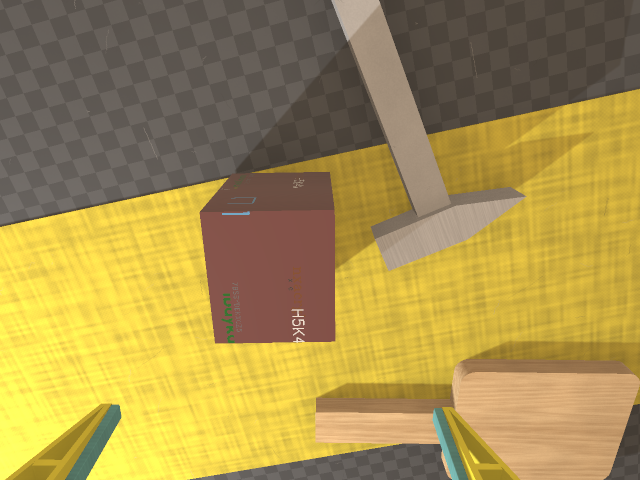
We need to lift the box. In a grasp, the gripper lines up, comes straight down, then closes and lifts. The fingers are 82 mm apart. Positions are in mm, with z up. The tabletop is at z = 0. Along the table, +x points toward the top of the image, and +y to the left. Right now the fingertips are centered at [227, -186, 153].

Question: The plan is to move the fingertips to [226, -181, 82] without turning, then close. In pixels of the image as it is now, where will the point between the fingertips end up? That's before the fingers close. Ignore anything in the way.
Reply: [278, 290]

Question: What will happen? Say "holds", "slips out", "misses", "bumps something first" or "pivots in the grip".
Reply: misses
